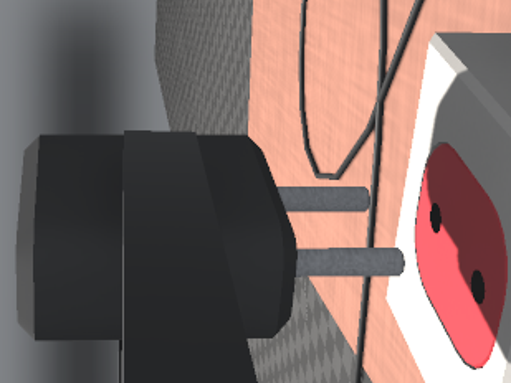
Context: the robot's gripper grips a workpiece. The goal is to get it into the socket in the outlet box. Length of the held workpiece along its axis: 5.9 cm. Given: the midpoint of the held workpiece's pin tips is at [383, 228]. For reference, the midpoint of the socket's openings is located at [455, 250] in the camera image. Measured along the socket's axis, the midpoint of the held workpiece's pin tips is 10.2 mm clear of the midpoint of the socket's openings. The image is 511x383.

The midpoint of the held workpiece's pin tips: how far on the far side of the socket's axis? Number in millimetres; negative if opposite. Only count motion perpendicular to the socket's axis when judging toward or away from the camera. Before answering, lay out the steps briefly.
Leading end at [383, 228], socket at [455, 250]
Gap along the axis ≈ 10.2 mm
Pushed straight in, it lands at [445, 228]
Its miss has a component of 8.9 px farther from the camera
Scale that way ≈ 2.36 px/mm
Offset = 8.9 / 2.36 = 3.8 mm
So: 3.8

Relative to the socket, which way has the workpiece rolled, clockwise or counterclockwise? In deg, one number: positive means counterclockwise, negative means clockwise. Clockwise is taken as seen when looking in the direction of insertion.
1

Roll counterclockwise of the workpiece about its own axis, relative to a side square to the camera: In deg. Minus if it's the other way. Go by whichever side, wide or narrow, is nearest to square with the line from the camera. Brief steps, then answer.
Across its leading end, its midline runs from [381, 239] to [385, 217]
Square to the camera, that would run from [383, 241] to [382, 215]
So it's rolled about 32° clockwise
So: -32

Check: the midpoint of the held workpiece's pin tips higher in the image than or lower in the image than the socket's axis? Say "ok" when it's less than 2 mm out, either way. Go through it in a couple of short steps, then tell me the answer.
Leading end at [383, 228], socket at [455, 250]
Gap along the axis ≈ 10.2 mm
Pushed straight in, it lands at [445, 228]
Its miss has a component of 22.4 px up in the image
Scale that way ≈ 6.3 px/mm
Offset = 22.4 / 6.3 = 3.6 mm
So: Higher

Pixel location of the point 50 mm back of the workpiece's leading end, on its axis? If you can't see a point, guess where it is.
[75, 230]

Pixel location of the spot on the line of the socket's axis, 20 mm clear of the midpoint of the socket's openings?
[330, 251]

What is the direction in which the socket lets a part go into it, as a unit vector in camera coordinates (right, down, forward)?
[1.00, 0.00, 0.05]

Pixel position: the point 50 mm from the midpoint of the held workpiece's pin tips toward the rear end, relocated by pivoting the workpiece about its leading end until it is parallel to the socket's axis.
[75, 230]

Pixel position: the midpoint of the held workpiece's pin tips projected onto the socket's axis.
[391, 251]
